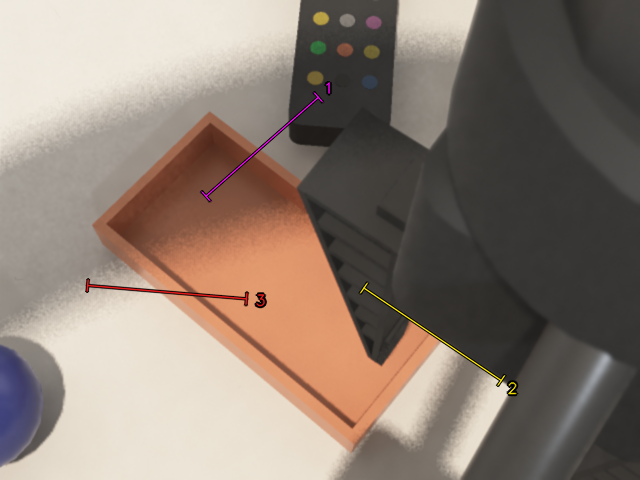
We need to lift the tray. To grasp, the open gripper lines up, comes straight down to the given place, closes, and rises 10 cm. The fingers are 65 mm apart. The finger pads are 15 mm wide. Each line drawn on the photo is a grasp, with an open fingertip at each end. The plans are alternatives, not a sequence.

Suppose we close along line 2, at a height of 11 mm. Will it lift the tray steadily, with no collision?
Yes.

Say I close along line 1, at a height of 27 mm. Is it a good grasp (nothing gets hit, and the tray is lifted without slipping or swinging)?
No
